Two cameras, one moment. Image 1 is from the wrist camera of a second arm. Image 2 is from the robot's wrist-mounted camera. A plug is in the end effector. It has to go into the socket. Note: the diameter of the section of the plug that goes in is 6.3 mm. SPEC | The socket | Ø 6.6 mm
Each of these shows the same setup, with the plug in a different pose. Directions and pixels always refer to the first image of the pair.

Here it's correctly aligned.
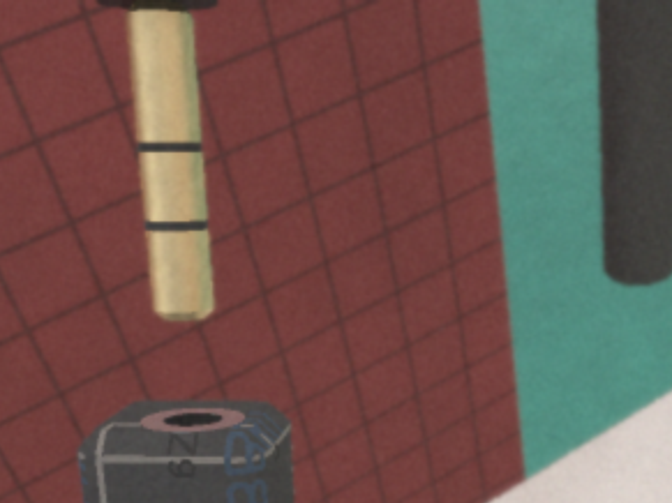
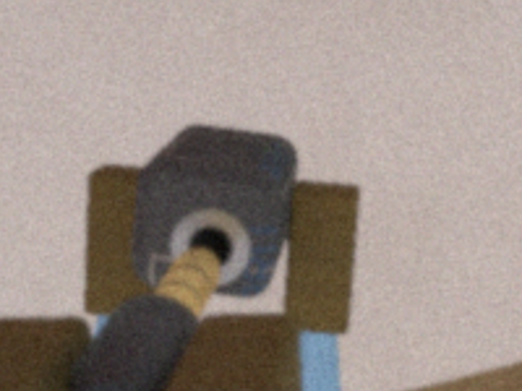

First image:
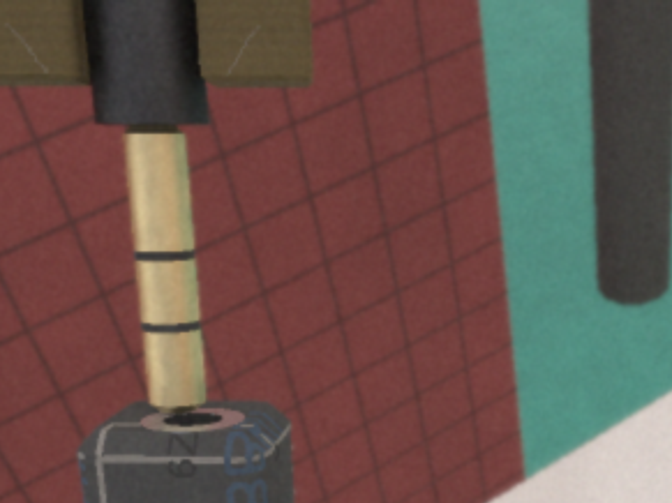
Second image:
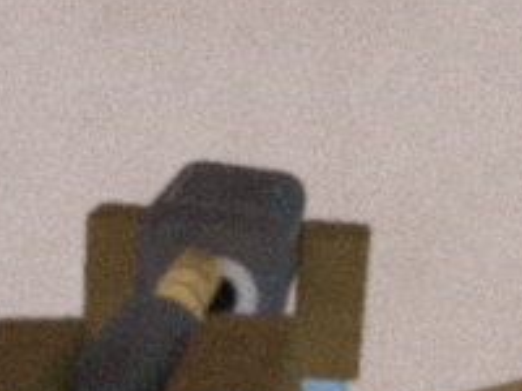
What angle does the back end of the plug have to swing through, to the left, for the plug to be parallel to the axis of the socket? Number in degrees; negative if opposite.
0.0
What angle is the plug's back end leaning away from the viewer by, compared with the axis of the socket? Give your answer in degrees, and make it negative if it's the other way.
0.0
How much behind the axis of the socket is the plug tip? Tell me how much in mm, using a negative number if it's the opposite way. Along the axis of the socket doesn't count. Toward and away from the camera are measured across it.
+4
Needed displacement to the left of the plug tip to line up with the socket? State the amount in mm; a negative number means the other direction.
-1
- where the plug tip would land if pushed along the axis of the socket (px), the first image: (178, 411)
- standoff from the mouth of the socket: 0 mm

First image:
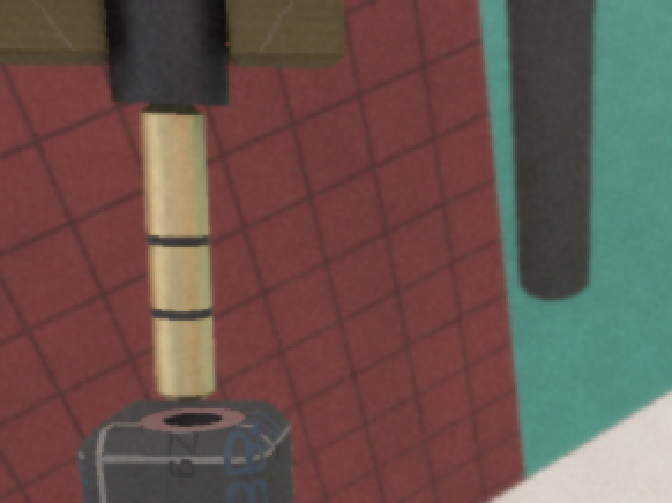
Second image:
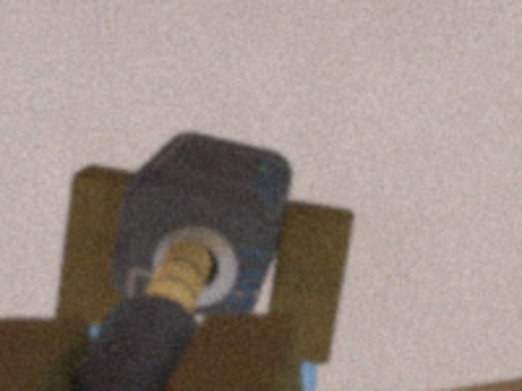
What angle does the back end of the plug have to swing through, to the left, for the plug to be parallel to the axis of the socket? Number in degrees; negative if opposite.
+1.9
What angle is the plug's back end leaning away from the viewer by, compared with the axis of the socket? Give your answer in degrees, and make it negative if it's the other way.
-2.3
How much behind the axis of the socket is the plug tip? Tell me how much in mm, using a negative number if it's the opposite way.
+2
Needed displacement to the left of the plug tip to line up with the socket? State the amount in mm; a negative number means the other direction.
-1
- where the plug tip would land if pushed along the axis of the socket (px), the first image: (187, 416)
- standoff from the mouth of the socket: 2 mm
